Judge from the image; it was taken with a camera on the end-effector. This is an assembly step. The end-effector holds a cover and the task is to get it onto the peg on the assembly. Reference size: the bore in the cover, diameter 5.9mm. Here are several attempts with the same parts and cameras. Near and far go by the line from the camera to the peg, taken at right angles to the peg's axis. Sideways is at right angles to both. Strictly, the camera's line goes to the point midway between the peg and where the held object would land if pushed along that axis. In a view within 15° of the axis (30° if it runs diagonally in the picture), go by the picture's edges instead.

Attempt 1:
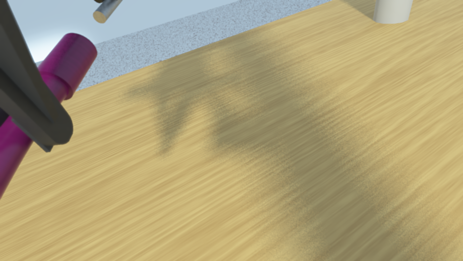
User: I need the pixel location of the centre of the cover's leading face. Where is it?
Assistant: [80, 47]
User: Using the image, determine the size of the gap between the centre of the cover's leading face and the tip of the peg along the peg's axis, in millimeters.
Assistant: 21.9 mm

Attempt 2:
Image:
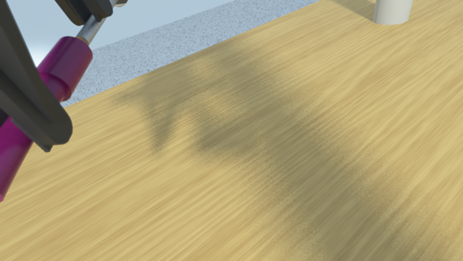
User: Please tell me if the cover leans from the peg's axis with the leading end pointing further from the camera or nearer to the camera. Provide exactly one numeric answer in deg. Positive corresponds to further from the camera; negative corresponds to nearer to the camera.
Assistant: 0
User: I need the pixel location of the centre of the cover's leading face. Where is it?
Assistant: [75, 50]
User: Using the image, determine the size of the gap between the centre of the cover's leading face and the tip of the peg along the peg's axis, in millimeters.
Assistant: 6.6 mm

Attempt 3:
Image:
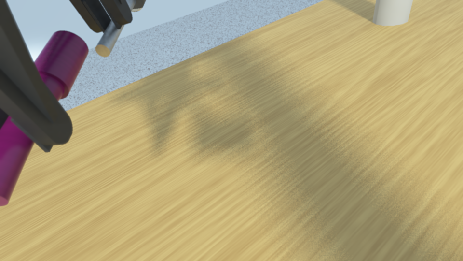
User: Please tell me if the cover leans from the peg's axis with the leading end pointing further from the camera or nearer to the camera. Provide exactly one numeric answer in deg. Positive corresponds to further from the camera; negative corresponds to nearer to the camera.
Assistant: -2
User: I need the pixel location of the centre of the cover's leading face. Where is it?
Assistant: [70, 45]
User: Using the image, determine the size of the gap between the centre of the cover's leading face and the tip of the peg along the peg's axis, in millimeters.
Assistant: 1.1 mm

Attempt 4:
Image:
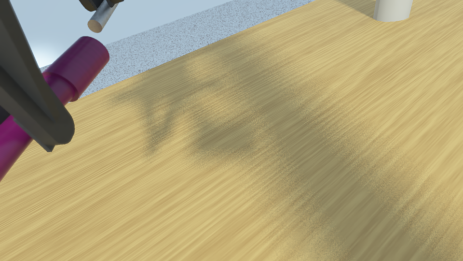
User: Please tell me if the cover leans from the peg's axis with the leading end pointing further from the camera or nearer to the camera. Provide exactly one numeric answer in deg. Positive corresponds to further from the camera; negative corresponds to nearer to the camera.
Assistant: -8
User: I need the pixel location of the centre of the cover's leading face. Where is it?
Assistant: [93, 50]
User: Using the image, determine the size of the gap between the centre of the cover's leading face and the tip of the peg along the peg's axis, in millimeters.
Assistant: 10.1 mm
